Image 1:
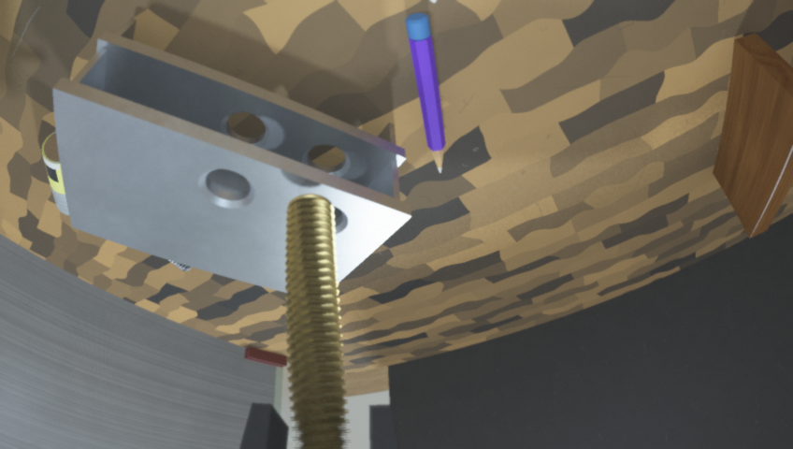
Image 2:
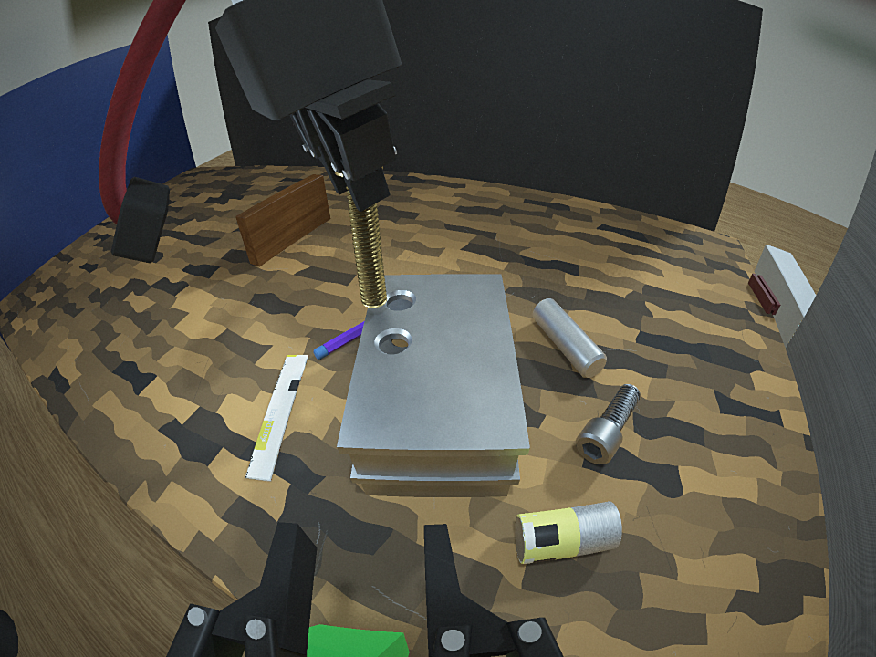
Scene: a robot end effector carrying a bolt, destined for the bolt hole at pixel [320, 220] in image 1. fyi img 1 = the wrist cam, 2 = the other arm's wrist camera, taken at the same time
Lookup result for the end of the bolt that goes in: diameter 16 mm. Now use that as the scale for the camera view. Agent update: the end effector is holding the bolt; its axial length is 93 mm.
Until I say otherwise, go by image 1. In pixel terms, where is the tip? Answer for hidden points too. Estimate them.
[310, 207]

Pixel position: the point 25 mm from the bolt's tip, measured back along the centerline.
[311, 275]

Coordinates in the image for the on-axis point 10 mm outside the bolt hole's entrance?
[318, 243]

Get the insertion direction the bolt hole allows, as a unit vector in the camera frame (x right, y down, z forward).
[-0.05, -0.80, 0.60]

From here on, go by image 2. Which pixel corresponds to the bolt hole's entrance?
[399, 300]

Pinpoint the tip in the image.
[374, 301]

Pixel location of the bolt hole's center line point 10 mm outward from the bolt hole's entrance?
[398, 287]

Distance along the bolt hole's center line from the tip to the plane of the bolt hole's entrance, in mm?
7 mm

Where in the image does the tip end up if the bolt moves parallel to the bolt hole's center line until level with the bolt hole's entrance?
[375, 310]

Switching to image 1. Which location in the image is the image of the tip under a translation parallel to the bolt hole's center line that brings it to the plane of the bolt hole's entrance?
[311, 191]

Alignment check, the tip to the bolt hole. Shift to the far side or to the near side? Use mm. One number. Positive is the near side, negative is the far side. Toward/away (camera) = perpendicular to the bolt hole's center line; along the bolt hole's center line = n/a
-16

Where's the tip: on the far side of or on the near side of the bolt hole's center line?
Near side

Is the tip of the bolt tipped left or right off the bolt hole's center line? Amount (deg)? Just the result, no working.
5° left

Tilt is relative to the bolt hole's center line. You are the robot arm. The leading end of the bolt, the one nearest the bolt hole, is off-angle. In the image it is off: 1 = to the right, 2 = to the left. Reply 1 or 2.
2

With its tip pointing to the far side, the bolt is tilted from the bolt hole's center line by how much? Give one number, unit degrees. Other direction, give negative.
-2

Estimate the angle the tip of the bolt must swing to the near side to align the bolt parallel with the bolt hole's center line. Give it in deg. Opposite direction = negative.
-2
